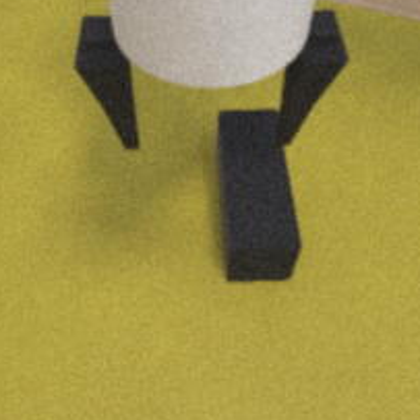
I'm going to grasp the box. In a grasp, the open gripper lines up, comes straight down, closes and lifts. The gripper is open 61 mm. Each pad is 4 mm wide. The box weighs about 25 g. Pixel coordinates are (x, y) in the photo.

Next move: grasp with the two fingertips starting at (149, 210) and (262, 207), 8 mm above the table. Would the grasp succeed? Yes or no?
No
